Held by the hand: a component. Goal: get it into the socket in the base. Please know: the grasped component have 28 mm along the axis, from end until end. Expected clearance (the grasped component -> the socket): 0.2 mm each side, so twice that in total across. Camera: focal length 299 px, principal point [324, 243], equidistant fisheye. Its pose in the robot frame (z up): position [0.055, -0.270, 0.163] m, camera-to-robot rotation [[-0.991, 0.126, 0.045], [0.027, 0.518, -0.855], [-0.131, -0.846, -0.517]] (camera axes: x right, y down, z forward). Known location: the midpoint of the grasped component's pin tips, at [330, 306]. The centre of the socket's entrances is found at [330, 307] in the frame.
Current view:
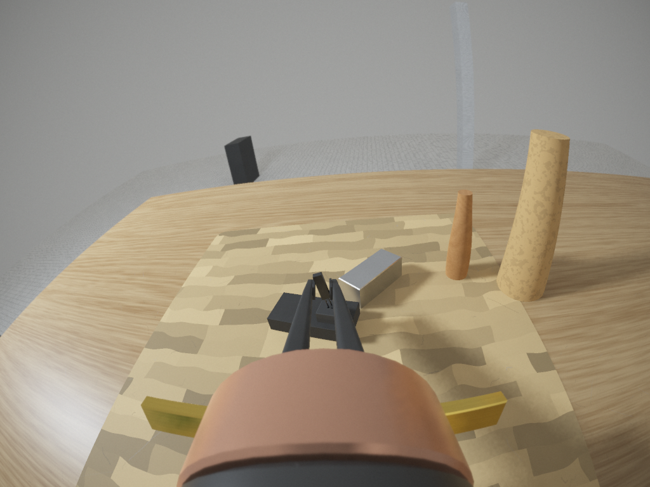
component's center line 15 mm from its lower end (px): [323, 289]
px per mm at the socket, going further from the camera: 1.0
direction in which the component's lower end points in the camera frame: [0.31, 0.84, 0.44]

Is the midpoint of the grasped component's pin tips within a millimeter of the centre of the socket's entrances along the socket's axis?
yes
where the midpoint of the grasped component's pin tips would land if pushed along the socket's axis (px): [330, 306]
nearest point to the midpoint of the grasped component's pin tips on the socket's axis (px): [330, 307]

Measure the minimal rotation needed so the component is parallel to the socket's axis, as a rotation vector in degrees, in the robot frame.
[-4, -11, 0]

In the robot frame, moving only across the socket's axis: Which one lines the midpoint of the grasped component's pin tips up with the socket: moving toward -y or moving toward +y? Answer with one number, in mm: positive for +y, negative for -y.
1

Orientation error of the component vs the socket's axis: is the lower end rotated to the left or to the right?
right

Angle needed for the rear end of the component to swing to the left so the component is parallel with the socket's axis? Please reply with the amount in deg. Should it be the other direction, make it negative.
-10.3

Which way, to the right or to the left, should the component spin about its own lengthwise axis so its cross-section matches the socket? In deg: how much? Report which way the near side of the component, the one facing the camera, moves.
Can't tell exactly from this view: probably between 63.0° left and 8.0° right. I'd look again from closer, or from another side.

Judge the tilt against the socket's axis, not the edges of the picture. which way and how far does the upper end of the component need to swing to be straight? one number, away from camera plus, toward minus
-4.8°

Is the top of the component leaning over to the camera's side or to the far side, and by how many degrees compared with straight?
To the far side, 4.8 degrees.

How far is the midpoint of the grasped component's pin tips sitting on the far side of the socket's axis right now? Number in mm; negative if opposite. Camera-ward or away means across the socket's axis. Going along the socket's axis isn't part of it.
1

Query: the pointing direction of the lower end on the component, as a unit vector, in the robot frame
[-0.18, 0.07, -0.98]

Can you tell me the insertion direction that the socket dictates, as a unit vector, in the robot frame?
[0.00, 0.00, -1.00]
